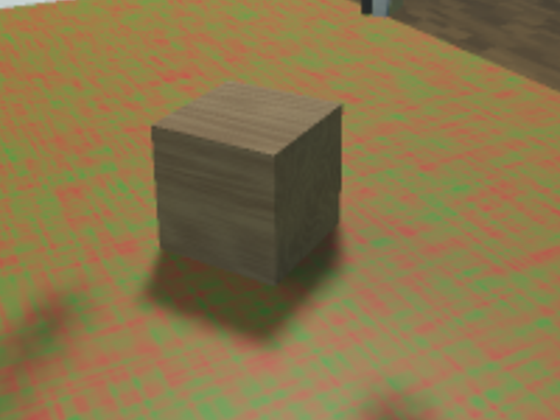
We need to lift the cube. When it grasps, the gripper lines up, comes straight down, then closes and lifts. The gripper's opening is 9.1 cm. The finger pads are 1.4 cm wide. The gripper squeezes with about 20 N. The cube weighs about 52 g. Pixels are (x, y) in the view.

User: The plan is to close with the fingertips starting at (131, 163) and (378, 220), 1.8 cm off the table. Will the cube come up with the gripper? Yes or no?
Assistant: Yes
